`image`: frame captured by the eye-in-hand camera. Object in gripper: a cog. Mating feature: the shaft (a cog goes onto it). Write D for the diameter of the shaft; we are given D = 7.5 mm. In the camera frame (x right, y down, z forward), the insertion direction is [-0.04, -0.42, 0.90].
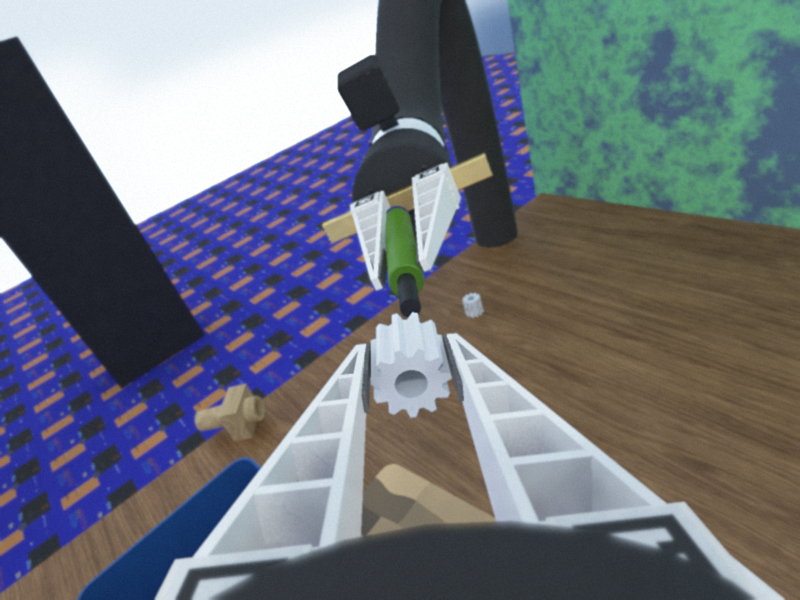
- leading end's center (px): [406, 344]
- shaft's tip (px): [410, 308]
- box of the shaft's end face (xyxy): [400, 298, 420, 317]
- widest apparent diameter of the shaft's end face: 21 px
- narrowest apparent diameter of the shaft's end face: 19 px
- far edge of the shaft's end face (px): [411, 317]
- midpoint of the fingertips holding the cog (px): [407, 347]
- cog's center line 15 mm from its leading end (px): [409, 370]
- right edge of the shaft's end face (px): [420, 307]
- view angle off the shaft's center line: 26°
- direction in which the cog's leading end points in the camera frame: [-0.04, -0.42, 0.90]
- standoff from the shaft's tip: 27.8 mm
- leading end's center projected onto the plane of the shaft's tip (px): [402, 306]
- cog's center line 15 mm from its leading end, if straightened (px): [409, 370]

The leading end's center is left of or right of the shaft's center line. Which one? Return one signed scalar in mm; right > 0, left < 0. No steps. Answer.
-2.9

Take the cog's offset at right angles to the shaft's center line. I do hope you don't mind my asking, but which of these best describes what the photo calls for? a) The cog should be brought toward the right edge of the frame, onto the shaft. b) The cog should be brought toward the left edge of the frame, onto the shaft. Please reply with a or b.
a

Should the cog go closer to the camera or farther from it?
Farther

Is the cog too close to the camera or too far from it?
Too close
